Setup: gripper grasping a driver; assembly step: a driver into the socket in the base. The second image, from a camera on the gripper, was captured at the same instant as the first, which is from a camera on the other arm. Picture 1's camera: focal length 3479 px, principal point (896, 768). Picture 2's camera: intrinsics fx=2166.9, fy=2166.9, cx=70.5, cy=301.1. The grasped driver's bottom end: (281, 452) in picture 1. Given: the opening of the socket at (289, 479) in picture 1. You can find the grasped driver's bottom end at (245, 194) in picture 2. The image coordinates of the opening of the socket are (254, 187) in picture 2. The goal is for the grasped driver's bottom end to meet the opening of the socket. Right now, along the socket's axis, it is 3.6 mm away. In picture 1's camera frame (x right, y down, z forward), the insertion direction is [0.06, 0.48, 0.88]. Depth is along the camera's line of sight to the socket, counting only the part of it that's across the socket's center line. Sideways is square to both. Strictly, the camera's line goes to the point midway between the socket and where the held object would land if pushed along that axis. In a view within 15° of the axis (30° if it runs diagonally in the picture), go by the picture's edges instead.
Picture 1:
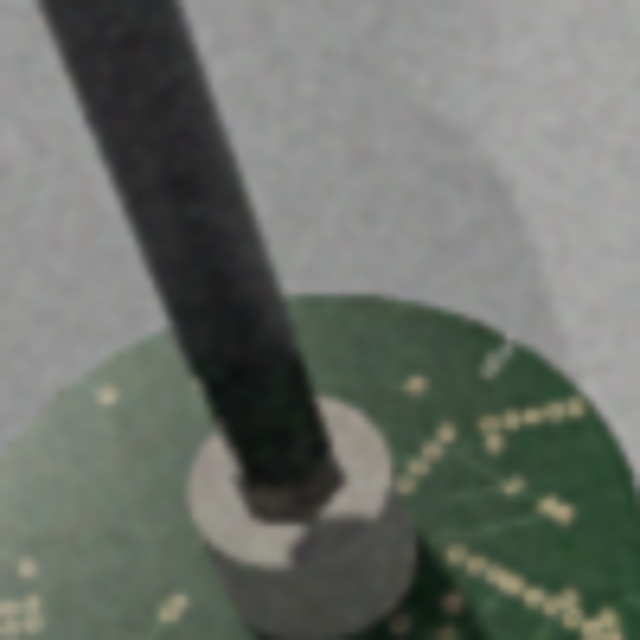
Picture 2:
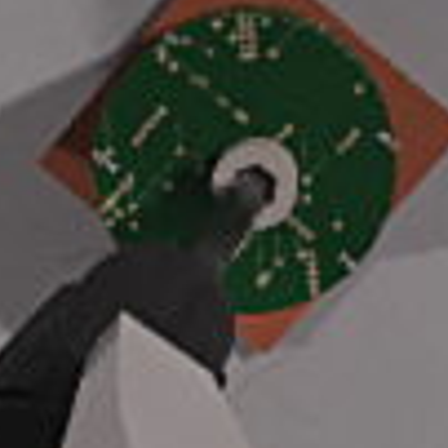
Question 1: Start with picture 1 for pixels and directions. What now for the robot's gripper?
Tilt the driver's back end 5.0° further from the camera, pivoting on its tip. Turn it 3.5° clockwise, as seen from its back end. Move the driver 0.9 mm further from the camera. Then guide it straight in.
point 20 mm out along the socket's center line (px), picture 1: (194, 231)
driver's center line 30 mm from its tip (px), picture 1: (143, 90)
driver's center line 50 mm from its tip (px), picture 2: (182, 282)
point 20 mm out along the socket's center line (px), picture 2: (248, 213)
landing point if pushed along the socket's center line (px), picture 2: (246, 189)
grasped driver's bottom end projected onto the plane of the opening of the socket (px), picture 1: (297, 493)

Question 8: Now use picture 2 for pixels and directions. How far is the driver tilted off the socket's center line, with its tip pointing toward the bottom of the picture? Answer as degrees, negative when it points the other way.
-1.4

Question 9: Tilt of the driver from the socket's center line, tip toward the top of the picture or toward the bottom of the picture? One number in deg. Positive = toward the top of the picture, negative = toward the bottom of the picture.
1.4
